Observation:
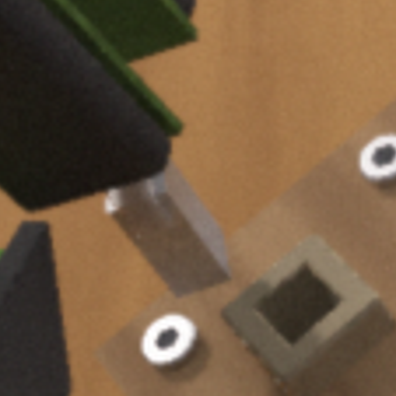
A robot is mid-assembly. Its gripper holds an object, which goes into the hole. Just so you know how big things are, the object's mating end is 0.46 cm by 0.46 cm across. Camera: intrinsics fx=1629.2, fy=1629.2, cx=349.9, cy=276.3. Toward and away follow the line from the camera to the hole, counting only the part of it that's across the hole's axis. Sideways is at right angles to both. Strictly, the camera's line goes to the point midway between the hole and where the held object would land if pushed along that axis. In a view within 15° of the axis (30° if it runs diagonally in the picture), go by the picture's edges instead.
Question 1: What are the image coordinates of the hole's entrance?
(297, 303)
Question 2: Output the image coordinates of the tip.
(203, 269)
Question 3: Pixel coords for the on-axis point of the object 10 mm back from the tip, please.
(151, 200)
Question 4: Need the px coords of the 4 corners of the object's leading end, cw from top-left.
(177, 257), (222, 241), (229, 281), (183, 296)
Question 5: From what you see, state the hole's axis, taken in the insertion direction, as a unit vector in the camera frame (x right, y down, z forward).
[0.36, 0.54, 0.76]
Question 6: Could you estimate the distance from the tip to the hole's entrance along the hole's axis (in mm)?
2.2
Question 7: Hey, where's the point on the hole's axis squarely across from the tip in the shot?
(286, 288)
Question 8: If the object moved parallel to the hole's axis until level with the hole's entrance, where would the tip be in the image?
(215, 284)
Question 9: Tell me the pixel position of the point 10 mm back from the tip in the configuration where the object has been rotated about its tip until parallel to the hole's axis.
(145, 194)
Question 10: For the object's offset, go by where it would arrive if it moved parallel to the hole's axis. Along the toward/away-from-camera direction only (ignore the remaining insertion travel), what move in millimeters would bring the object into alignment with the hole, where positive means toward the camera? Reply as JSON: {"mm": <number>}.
{"mm": 6.8}
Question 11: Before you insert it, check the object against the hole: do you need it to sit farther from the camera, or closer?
Closer
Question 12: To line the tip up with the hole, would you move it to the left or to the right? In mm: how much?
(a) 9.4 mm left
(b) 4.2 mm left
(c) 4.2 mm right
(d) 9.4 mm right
c
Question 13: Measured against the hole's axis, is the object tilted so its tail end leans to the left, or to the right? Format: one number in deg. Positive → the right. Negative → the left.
0.7
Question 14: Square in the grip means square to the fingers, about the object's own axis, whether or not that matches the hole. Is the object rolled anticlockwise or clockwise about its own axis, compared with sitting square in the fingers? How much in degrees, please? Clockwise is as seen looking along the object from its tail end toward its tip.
13.6° anticlockwise
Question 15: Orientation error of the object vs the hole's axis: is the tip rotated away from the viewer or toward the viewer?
Away
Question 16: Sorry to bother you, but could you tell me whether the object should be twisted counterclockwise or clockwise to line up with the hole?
Counterclockwise
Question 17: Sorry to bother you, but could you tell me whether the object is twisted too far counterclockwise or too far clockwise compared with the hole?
Clockwise
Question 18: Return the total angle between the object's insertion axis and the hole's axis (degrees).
4.9
